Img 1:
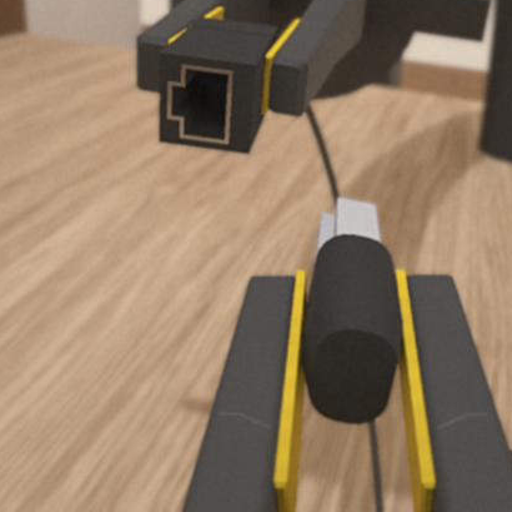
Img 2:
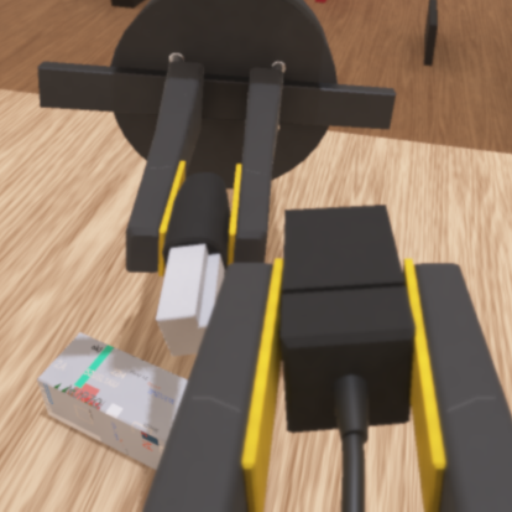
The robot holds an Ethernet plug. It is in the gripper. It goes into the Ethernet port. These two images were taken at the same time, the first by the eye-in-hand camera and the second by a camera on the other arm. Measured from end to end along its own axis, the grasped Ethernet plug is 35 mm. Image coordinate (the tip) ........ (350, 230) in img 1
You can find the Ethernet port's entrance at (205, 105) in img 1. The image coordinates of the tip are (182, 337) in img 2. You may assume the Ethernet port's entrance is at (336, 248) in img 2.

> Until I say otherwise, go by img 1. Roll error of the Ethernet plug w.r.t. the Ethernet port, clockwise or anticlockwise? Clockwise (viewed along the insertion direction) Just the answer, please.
clockwise
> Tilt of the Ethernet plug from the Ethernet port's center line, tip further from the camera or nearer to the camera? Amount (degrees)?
further, 10°
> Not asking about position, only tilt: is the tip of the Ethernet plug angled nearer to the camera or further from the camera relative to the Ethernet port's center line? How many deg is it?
further, 10°
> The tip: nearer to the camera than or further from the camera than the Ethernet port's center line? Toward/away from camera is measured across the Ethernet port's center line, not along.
further
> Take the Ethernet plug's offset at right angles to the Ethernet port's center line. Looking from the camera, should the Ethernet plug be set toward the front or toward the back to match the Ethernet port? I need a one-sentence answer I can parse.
It should be set toward the front.
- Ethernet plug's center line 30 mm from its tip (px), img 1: (352, 349)
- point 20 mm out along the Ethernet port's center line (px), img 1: (163, 166)
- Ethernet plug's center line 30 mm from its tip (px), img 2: (203, 206)
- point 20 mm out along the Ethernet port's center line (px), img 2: (329, 176)
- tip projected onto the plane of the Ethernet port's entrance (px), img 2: (180, 346)
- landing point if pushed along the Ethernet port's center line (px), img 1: (350, 224)
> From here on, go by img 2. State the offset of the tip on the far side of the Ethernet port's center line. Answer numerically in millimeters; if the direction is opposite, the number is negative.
+23
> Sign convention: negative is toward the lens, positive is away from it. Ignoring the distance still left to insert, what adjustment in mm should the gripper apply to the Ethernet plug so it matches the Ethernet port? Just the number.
-23
